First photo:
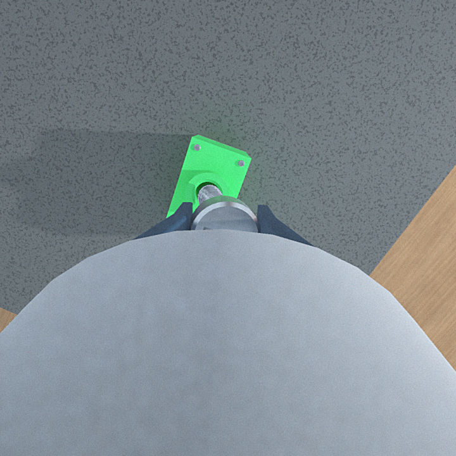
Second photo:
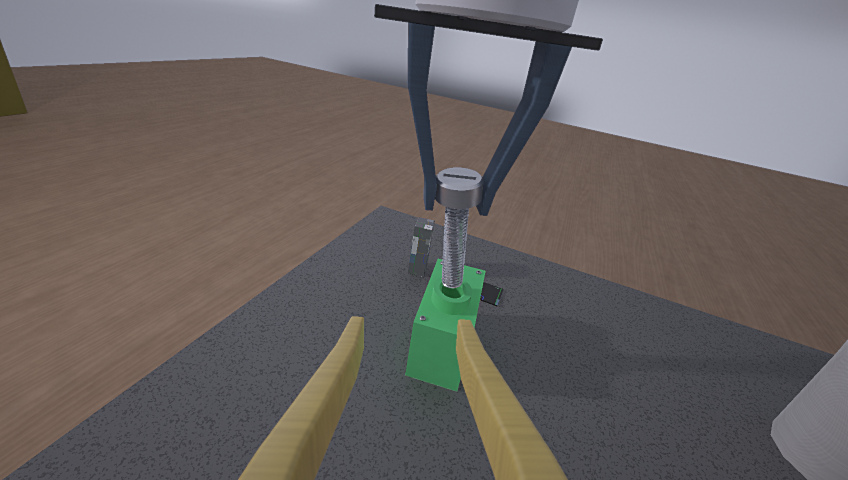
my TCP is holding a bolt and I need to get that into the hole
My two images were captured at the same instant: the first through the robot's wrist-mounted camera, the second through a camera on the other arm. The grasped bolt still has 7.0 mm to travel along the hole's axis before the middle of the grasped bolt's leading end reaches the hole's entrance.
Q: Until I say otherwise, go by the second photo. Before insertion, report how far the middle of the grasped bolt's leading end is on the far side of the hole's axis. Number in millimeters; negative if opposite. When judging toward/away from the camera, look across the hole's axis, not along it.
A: -1
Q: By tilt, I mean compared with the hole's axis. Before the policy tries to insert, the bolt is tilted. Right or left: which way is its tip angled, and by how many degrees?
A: Right, 6.2 degrees
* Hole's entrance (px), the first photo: (207, 194)
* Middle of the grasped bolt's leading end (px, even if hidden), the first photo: (209, 196)
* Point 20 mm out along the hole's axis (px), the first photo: (206, 200)
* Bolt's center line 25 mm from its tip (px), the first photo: (213, 205)
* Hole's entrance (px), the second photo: (452, 288)
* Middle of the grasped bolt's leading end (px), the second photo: (452, 281)
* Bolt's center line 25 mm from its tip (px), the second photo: (453, 255)
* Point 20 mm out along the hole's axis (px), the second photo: (457, 268)
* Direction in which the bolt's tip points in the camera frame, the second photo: [0.00, 0.83, 0.56]
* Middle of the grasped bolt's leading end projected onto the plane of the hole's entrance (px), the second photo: (450, 288)
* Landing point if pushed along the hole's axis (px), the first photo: (210, 194)
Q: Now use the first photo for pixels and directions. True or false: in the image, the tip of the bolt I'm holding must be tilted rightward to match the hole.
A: True
